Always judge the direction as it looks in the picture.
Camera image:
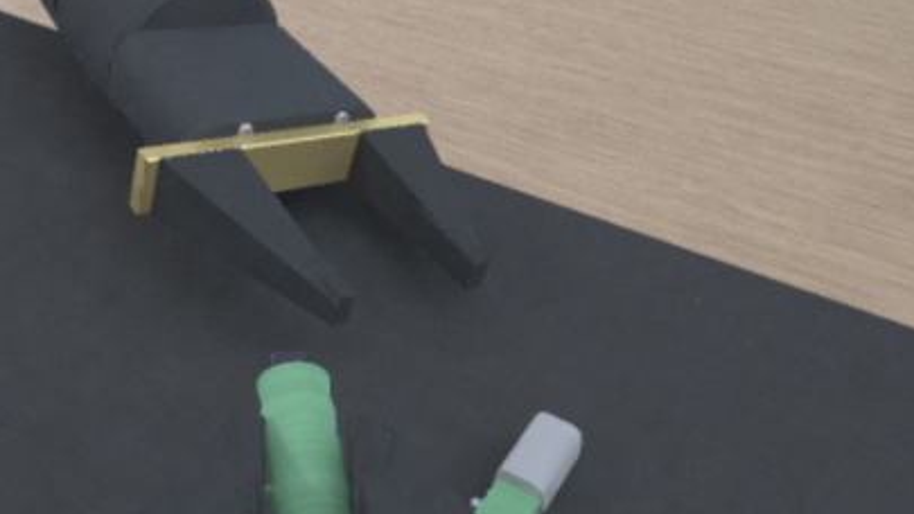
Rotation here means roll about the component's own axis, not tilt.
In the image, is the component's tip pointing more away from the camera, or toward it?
Away

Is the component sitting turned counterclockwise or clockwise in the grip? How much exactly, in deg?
Clockwise, 7°
